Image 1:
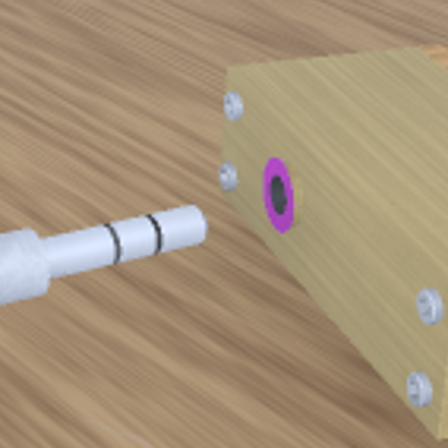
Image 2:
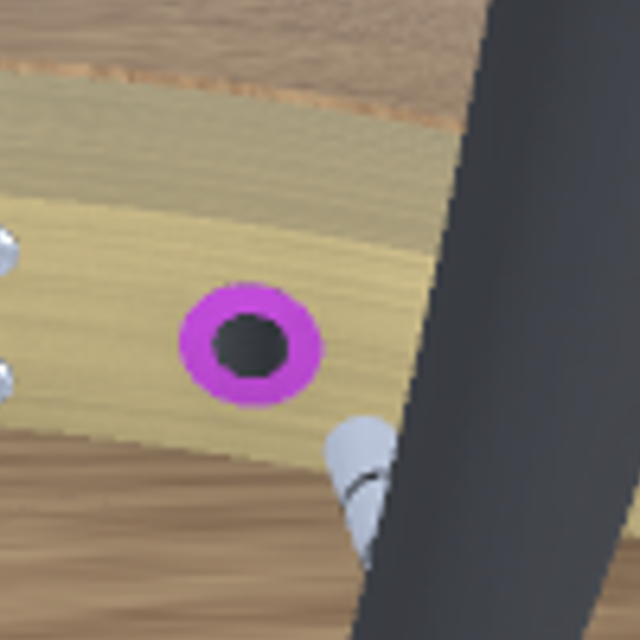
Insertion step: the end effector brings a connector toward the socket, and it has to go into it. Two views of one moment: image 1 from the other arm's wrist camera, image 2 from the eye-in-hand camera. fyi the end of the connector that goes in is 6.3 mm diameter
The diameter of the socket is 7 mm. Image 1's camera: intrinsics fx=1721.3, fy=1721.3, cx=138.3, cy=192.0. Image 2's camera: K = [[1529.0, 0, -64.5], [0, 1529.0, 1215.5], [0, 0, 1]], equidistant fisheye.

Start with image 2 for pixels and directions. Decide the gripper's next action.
Swing the connector's back end 10.2° to the left, pivoting on its leading end. Move the connector 9.3 mm to the left. Then push it straight in.
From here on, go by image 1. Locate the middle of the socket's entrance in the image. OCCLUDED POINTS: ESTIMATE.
(278, 195)
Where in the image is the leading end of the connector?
(200, 223)
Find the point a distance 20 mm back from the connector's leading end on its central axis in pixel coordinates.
(91, 248)
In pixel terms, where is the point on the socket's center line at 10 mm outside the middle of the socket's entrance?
(223, 202)
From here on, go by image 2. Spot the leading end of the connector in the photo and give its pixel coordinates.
(359, 443)
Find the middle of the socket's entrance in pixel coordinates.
(250, 346)
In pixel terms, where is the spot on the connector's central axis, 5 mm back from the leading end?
(372, 475)
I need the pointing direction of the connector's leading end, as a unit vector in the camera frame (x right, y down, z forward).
[0.00, -0.87, 0.50]
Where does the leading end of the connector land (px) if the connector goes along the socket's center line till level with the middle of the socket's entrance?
(354, 347)
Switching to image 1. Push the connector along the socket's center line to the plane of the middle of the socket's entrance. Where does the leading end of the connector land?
(301, 209)
